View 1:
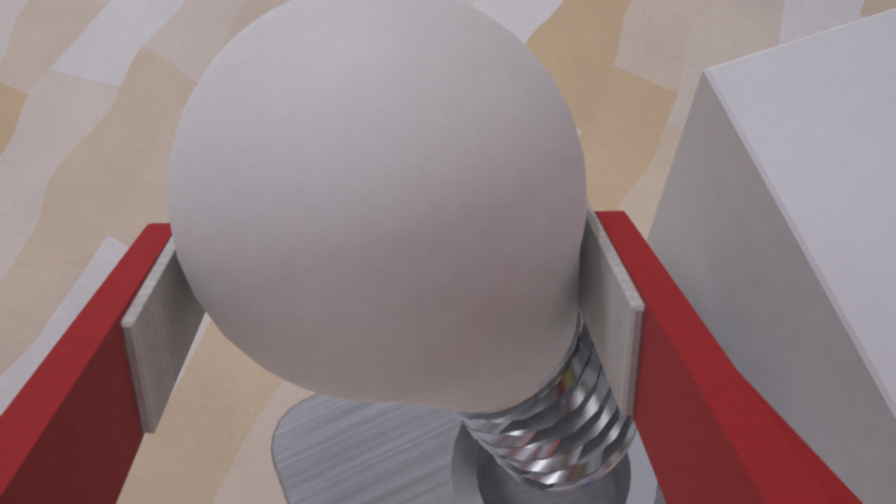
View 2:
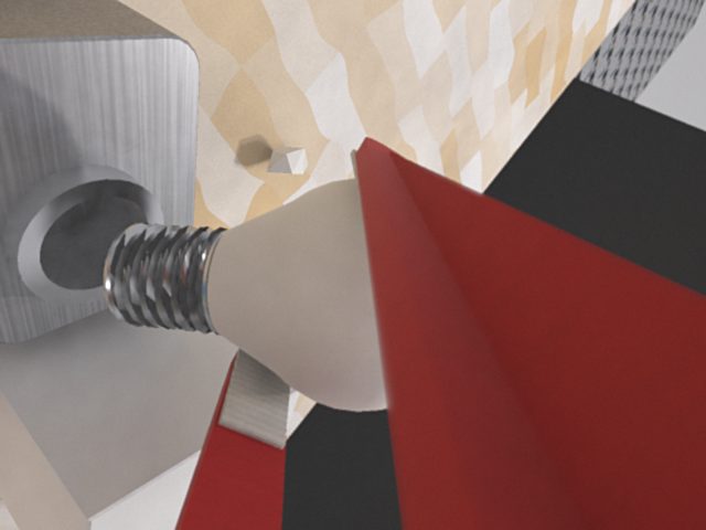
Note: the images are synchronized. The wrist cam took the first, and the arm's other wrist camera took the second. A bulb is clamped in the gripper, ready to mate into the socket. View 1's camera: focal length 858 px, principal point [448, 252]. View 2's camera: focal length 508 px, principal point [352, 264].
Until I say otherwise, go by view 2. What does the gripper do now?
Tilt the bulb's rear end 34° left, pivoting on its leading end. Move the bulb 1.3 mm left and 6.3 mm towards the camera. Then guide it straight in.
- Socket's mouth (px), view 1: [553, 469]
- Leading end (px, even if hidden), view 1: [570, 423]
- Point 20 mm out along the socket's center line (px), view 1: [557, 446]
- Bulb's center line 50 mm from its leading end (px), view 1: [410, 231]
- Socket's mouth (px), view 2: [98, 244]
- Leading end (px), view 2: [135, 273]
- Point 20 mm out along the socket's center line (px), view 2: [143, 290]
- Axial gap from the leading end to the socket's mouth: 8.8 mm
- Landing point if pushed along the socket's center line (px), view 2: [116, 255]
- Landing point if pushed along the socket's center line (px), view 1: [567, 434]
